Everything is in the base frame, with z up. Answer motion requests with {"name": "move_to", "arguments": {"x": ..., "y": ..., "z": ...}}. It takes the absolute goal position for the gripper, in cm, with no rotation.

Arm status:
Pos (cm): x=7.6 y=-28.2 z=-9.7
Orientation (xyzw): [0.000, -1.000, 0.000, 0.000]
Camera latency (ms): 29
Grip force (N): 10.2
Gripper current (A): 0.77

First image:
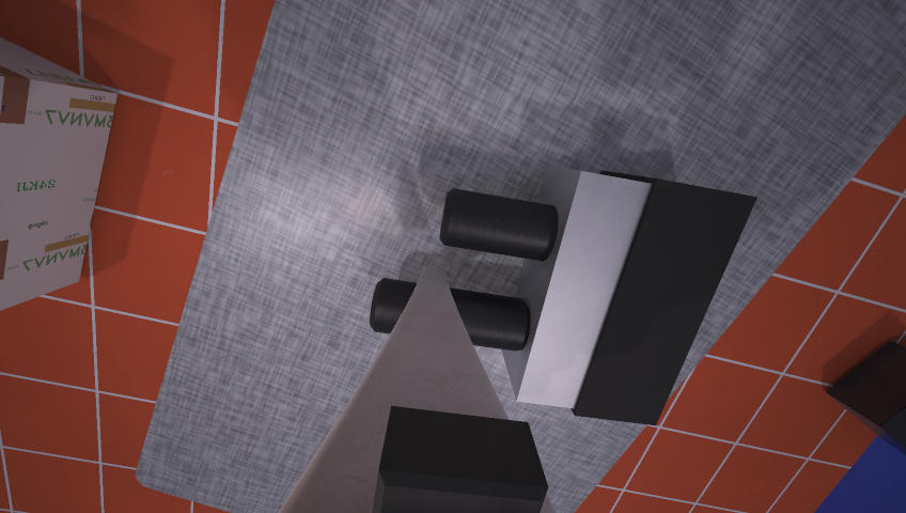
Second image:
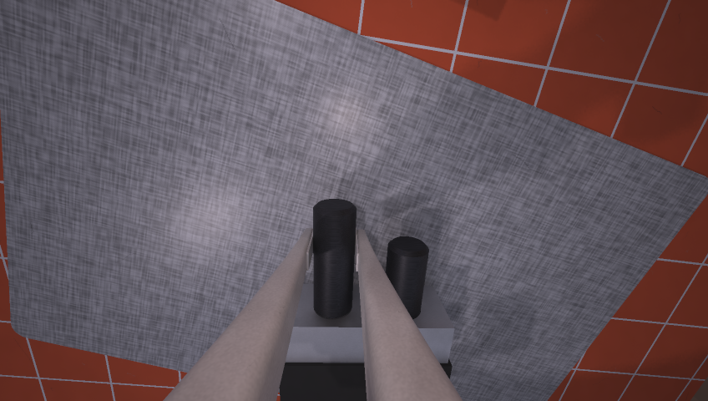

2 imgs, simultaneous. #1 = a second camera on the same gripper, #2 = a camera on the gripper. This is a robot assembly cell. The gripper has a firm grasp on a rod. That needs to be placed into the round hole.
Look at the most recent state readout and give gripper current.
0.77 A
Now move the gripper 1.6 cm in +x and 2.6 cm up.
{"name": "move_to", "arguments": {"x": 9.2, "y": -28.2, "z": -7.1}}
